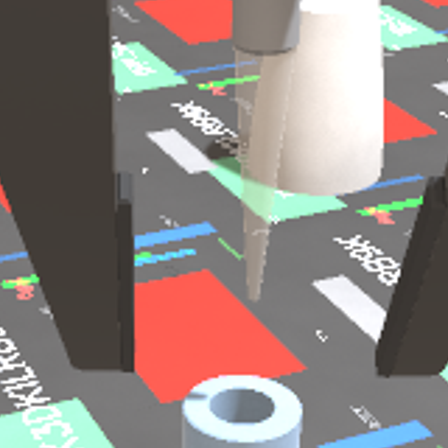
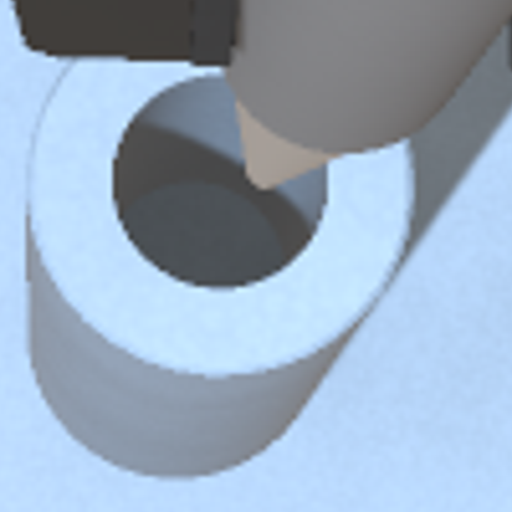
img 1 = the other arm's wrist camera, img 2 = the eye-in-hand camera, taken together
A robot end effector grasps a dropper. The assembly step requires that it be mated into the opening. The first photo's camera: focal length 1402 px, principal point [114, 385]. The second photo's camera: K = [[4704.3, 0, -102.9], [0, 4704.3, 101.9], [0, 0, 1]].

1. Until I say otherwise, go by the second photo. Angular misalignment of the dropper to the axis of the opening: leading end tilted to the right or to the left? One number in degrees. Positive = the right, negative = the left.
-1

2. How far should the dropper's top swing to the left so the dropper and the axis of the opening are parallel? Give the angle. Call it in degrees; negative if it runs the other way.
1

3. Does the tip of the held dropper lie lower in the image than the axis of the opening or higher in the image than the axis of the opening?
Lower

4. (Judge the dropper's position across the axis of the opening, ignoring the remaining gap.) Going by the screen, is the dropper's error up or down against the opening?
The error is down on the screen.

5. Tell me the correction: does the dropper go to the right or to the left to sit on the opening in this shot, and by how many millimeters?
To the left, 1.6 millimeters

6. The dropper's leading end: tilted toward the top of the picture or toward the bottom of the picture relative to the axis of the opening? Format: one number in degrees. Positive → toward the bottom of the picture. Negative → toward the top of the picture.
0

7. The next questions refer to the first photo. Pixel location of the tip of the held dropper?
[253, 297]

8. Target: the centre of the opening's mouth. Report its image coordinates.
[242, 406]

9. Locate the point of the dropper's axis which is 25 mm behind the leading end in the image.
[258, 177]

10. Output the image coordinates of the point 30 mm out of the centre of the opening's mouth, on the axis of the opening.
[248, 273]

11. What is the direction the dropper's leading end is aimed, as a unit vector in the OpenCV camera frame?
[0.01, 0.85, 0.53]

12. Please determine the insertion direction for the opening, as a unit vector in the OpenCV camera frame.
[0.01, 0.84, 0.54]

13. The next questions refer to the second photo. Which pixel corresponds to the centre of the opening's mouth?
[220, 181]

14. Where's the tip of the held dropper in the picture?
[265, 169]

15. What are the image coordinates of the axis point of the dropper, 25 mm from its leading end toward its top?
[299, 106]

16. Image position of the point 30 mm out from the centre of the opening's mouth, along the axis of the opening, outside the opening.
[241, 108]

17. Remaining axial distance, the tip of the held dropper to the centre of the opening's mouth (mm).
23.2 mm

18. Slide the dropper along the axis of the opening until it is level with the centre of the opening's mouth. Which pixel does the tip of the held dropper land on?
[246, 221]

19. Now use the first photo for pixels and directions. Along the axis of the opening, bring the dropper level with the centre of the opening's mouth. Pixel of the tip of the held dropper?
[248, 398]
